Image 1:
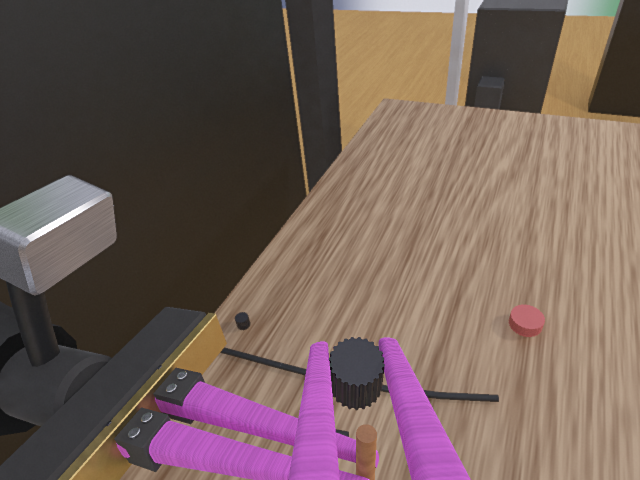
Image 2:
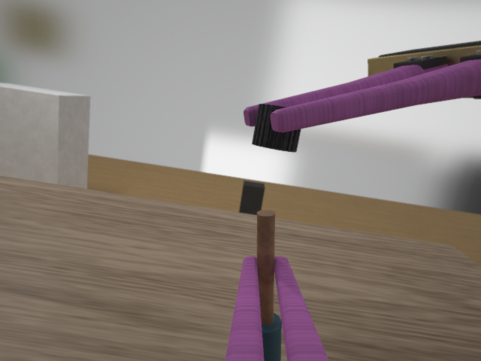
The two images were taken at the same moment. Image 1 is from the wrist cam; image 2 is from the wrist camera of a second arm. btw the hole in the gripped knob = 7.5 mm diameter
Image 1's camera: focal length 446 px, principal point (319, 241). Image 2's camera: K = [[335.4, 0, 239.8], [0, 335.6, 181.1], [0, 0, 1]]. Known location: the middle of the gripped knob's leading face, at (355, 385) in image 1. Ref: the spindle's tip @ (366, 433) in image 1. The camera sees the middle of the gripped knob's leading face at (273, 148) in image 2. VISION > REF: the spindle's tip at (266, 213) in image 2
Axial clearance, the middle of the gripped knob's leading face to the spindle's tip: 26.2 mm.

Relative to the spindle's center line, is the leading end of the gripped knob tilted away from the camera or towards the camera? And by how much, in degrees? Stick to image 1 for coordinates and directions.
Away, 11°
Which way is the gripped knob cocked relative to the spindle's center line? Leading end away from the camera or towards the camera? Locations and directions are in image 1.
Away
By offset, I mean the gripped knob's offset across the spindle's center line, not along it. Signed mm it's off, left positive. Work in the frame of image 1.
4 mm
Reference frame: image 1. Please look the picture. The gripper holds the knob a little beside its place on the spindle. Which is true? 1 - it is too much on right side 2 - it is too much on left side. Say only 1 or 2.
2
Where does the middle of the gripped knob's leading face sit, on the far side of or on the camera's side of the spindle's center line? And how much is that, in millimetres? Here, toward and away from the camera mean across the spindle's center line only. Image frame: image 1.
Camera's side, 1 mm
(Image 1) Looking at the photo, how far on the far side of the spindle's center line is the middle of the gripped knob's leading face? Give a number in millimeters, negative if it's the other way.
-1
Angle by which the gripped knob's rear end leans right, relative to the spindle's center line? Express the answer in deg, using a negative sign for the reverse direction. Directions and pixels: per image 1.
1
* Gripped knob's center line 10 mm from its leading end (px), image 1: (356, 368)
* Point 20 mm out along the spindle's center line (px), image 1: (367, 395)
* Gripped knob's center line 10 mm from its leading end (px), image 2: (279, 120)
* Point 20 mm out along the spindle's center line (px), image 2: (266, 163)
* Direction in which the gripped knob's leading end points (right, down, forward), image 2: [-0.17, 0.97, 0.17]
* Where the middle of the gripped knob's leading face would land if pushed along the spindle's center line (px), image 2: (272, 216)
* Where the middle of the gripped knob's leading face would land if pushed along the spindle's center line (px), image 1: (355, 436)
